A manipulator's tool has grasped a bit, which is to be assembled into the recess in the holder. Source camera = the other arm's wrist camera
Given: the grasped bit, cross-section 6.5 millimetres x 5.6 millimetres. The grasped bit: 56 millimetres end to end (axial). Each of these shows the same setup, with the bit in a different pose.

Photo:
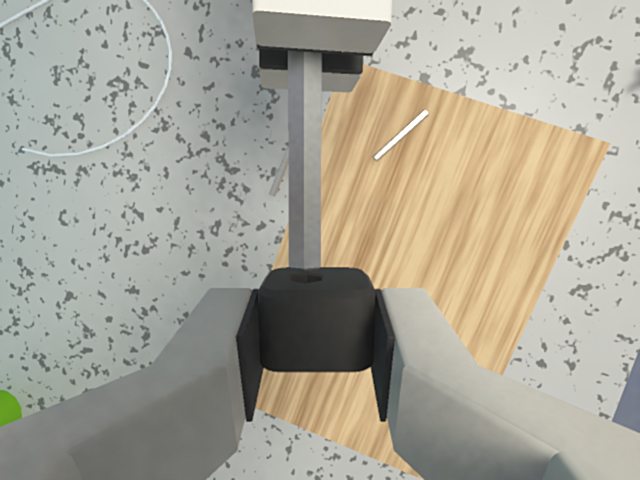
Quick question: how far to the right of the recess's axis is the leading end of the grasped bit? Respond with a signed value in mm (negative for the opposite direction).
0
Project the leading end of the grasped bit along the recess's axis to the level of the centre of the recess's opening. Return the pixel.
(305, 292)

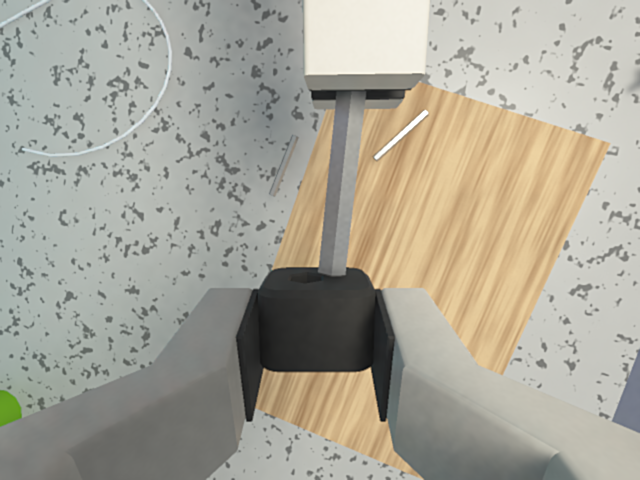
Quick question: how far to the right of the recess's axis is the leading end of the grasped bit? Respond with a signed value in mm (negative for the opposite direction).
+5
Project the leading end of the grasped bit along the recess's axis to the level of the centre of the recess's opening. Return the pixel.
(331, 277)

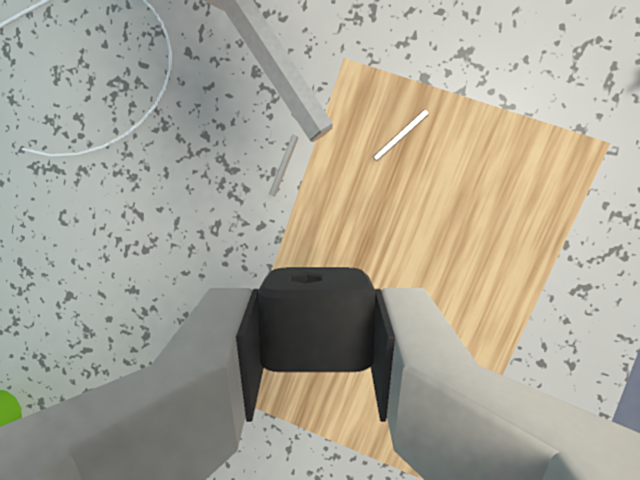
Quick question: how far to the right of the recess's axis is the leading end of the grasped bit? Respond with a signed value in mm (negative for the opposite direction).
+3
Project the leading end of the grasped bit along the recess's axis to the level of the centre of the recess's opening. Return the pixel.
(322, 273)
